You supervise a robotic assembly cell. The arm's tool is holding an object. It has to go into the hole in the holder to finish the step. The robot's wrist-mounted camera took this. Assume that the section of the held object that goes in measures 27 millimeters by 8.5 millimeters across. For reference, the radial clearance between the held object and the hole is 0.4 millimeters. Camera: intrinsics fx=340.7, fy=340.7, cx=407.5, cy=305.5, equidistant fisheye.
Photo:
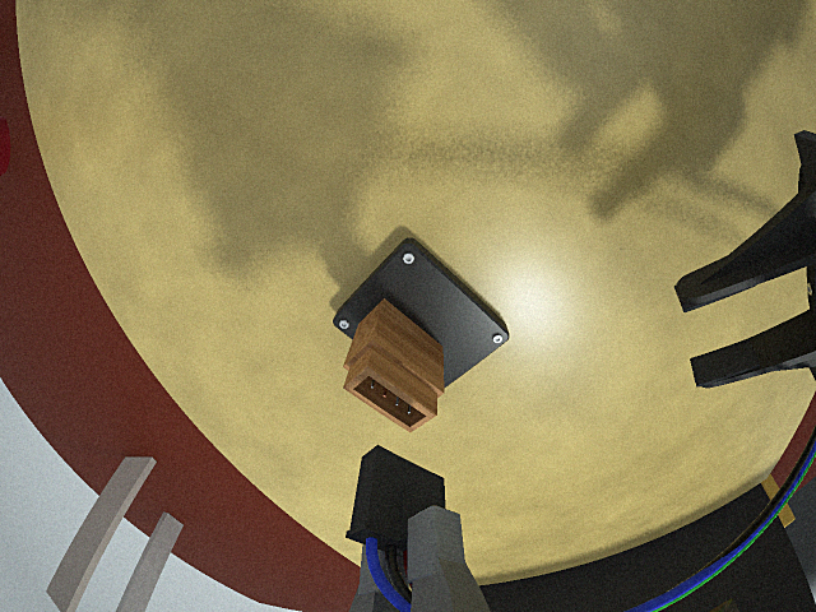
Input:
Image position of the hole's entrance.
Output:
[390, 403]
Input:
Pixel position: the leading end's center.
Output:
[404, 467]
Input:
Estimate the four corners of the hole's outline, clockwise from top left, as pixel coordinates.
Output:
[353, 389], [368, 375], [426, 416], [409, 427]
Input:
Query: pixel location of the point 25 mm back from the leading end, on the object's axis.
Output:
[400, 536]
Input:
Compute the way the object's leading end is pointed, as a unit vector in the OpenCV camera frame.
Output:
[0.03, -0.44, 0.90]
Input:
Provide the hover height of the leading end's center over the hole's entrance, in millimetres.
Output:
25 mm
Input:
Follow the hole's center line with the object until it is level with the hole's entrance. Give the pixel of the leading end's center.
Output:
[409, 413]
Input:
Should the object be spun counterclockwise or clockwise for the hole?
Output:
Clockwise
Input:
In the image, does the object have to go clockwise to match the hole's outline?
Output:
Yes.
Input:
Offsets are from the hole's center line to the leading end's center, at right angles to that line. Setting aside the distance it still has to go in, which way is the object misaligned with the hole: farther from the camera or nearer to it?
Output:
Farther
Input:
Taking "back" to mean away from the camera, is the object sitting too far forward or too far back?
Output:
too far back
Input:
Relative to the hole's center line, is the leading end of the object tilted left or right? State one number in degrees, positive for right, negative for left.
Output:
-2
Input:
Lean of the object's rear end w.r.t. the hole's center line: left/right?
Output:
right
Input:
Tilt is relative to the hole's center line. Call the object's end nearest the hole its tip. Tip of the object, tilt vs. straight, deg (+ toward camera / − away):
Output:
-2°
